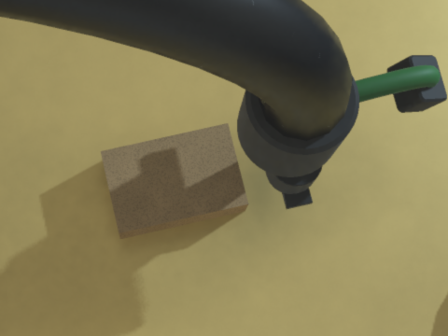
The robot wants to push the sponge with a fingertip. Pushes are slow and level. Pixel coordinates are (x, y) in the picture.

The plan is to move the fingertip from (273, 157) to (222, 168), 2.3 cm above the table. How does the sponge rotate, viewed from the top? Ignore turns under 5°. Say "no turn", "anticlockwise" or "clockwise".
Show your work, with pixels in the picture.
In the picture, it goes mostly left.
The center of mass is at (173, 181).
The push's line passes through the center of mass.
Pushing left, through the center of mass, slides it with almost no turn.
Answer: no turn
